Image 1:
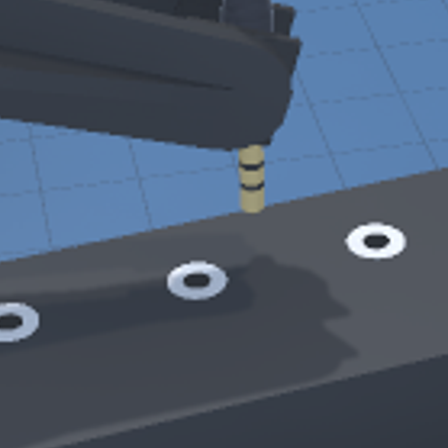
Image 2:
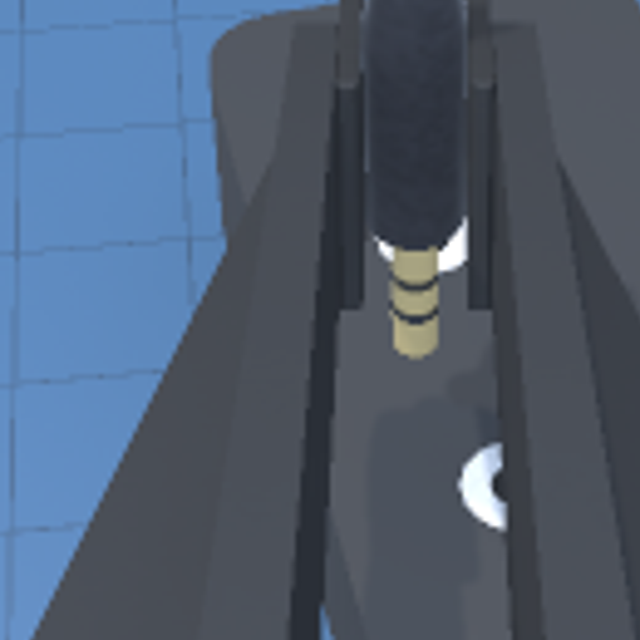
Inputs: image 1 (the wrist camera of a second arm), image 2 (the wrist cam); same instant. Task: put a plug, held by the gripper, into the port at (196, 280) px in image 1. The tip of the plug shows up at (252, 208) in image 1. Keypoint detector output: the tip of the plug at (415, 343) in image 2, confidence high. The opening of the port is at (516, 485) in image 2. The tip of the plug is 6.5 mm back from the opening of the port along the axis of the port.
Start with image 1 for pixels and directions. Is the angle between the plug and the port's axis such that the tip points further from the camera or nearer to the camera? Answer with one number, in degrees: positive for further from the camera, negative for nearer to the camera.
0.0
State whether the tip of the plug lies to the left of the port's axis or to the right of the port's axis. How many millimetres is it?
8.3 mm right
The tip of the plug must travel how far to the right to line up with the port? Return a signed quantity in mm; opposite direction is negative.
-8.3
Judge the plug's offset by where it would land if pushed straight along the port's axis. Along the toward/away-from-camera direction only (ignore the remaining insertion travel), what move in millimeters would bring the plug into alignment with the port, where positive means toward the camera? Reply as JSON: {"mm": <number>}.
{"mm": 8.0}
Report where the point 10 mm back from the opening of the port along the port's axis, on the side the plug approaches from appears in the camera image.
(194, 223)
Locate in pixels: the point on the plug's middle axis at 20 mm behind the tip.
(249, 89)
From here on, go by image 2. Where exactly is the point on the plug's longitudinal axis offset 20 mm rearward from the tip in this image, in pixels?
(415, 156)
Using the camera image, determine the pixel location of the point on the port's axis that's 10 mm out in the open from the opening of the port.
(520, 400)
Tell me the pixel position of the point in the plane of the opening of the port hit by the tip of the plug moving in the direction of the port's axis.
(415, 398)
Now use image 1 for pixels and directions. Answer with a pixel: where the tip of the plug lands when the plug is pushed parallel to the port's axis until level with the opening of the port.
(253, 245)
